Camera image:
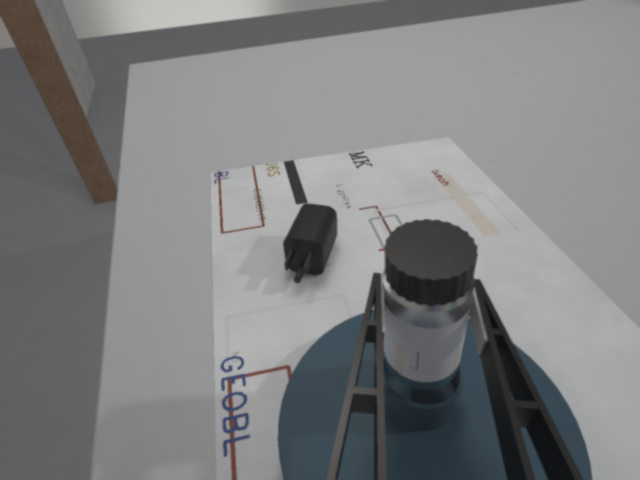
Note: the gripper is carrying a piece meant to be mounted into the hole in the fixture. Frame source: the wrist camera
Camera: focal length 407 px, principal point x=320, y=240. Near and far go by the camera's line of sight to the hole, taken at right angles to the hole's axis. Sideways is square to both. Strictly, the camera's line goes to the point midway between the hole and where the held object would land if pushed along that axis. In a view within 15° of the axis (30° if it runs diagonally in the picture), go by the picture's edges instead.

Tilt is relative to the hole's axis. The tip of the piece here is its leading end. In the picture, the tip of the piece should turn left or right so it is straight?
left
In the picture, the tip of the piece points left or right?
right
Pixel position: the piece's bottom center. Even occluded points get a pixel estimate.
x=420, y=358
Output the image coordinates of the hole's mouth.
x=421, y=368
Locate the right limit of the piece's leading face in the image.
x=453, y=366
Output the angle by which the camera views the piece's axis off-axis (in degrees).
33
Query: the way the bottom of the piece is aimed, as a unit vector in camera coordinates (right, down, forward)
[0.11, 0.75, 0.65]
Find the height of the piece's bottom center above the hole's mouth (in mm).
7.5
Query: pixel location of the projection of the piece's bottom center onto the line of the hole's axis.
x=423, y=358
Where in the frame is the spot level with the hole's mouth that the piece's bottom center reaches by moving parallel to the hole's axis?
x=418, y=368
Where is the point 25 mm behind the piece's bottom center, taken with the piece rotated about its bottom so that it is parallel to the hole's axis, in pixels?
x=428, y=321
